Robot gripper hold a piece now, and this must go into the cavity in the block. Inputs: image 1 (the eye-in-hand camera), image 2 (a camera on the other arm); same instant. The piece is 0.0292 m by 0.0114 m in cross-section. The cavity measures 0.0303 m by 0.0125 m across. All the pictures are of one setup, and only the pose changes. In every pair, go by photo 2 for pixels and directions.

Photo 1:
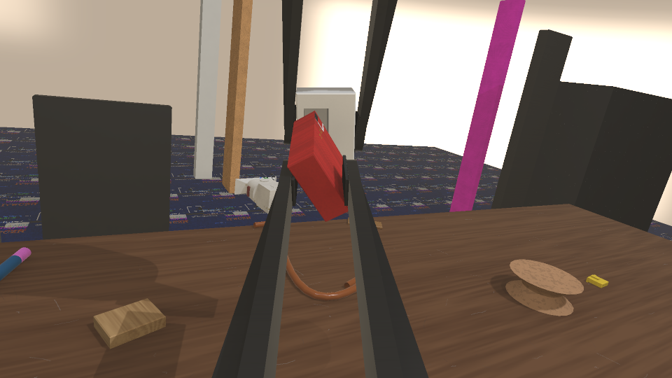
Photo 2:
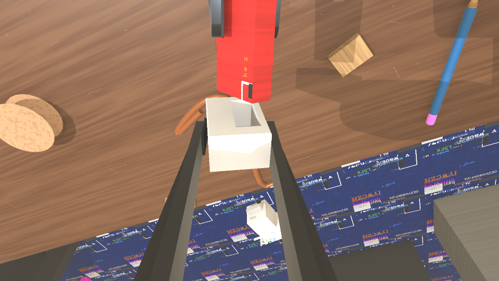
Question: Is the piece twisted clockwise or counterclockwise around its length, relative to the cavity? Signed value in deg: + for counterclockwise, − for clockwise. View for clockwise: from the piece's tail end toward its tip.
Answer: 30
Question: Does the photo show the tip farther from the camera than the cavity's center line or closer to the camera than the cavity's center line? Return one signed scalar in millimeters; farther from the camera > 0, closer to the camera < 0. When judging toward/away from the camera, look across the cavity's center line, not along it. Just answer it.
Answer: -1.7
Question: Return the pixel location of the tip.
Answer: [242, 95]
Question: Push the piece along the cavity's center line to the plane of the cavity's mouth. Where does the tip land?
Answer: [242, 113]

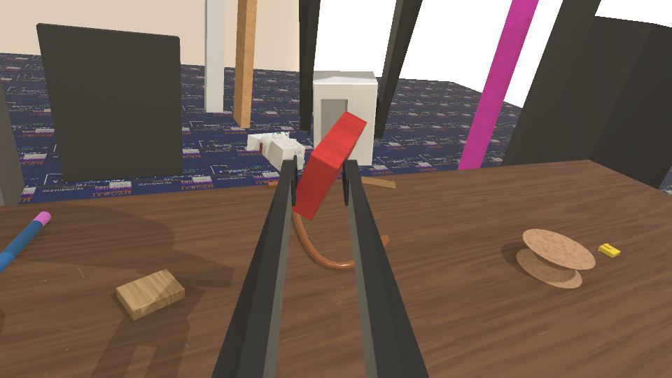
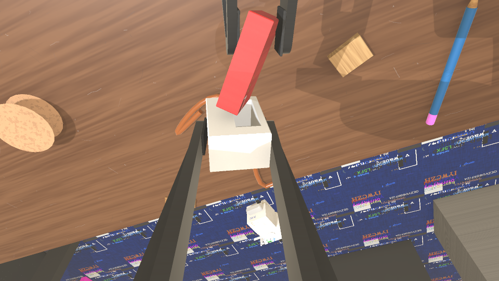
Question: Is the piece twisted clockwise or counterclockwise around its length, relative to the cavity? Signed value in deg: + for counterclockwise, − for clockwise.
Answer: -22
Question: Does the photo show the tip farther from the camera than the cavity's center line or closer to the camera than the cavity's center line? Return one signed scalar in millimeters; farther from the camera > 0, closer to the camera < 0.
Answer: 3.7
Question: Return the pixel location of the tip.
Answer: [233, 102]
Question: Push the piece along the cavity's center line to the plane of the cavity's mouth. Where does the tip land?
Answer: [233, 108]

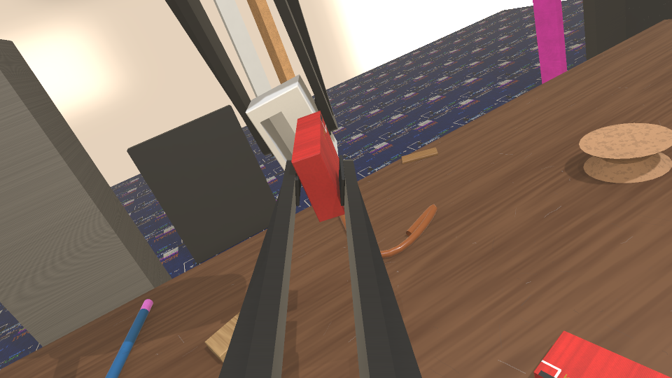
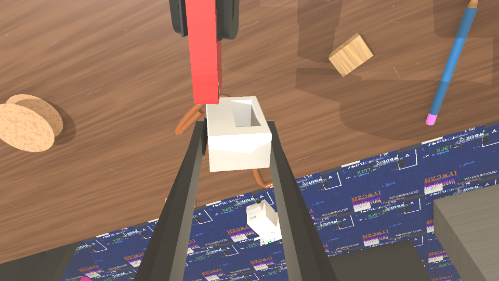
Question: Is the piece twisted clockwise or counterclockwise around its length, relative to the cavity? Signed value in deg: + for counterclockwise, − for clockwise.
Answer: -7
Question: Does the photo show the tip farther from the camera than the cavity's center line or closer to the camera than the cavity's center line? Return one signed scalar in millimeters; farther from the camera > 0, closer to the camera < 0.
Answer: 2.4
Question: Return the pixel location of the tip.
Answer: [209, 91]
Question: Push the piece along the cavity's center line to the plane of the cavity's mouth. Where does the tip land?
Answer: [210, 110]
